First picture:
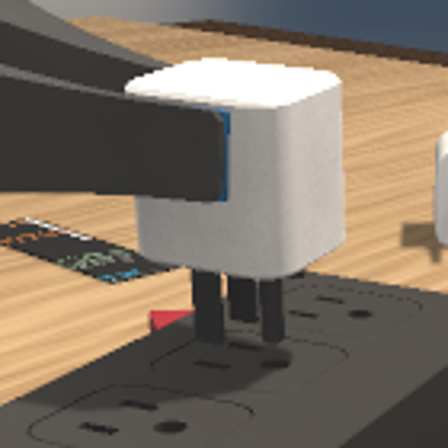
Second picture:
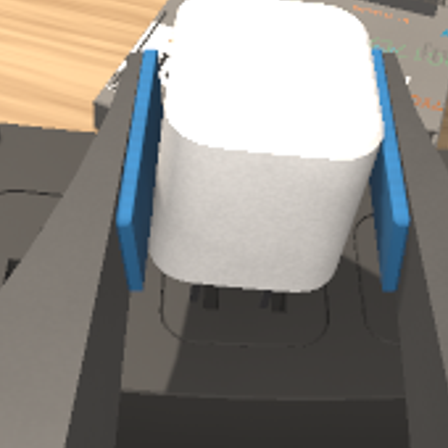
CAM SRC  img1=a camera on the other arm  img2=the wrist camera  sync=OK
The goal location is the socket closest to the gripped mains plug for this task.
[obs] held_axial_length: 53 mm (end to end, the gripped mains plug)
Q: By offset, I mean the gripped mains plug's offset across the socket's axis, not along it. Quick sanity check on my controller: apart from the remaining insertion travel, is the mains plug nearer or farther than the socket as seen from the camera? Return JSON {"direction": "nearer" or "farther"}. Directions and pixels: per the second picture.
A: {"direction": "nearer"}
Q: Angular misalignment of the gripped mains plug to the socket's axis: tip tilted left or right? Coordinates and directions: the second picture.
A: Left
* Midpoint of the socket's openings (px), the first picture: (250, 359)
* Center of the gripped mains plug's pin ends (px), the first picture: (248, 335)
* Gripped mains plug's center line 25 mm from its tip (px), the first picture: (242, 219)
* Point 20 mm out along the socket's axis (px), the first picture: (248, 265)
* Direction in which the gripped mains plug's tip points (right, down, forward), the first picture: [-0.02, 0.91, 0.41]
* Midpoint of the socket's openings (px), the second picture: (244, 273)
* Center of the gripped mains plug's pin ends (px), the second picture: (229, 270)
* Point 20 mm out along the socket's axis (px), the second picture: (253, 210)
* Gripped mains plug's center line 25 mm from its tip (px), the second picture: (248, 187)
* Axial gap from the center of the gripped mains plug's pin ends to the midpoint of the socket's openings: 3.9 mm
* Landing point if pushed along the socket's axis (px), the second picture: (228, 282)
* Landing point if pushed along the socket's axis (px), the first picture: (249, 353)
